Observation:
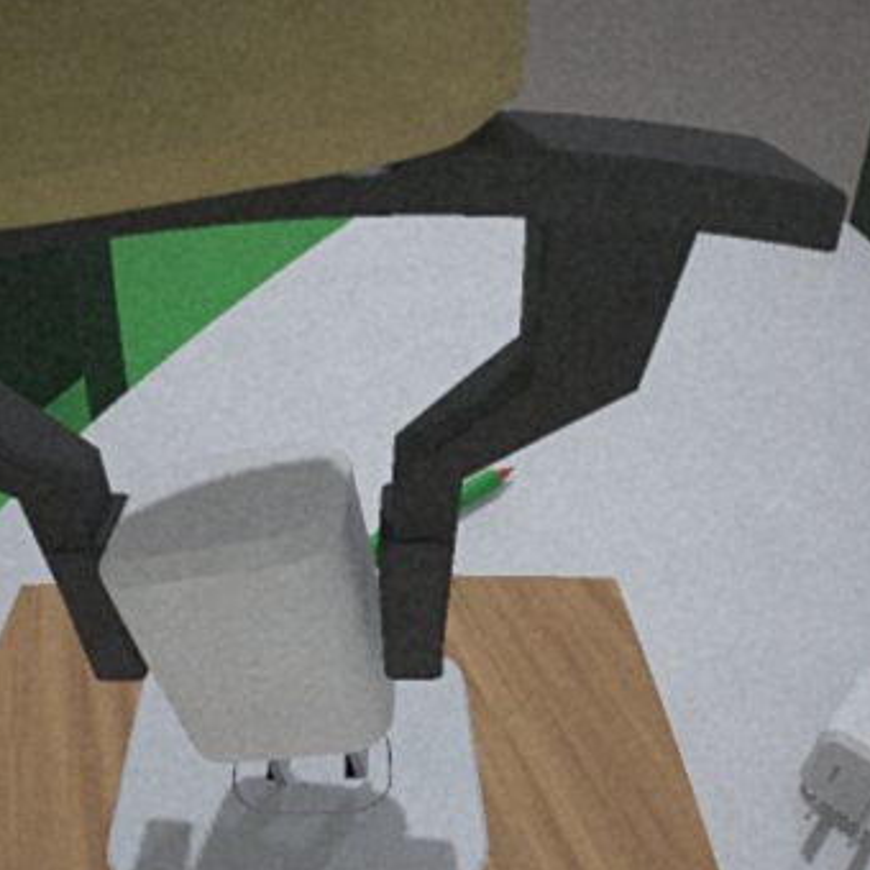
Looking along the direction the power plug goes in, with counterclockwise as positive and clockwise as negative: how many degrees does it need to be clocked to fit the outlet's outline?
4°
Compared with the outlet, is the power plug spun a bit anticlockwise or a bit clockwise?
clockwise
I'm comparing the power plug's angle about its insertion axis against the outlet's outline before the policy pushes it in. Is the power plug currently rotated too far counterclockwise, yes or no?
No.
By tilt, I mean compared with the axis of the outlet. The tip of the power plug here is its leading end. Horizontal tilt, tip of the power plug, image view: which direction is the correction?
Left
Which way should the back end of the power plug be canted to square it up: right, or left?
It should be canted right.
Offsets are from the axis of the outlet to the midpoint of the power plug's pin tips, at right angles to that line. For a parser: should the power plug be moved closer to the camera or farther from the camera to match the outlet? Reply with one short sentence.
It should be moved farther from the camera.
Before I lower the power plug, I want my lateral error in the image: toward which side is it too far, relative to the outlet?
The right.
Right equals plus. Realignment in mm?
-2.0 mm
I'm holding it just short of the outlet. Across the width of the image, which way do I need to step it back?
To the left.
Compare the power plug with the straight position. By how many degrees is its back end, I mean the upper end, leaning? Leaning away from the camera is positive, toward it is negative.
-2°
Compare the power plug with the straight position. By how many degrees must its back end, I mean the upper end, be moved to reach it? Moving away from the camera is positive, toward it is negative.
+2°
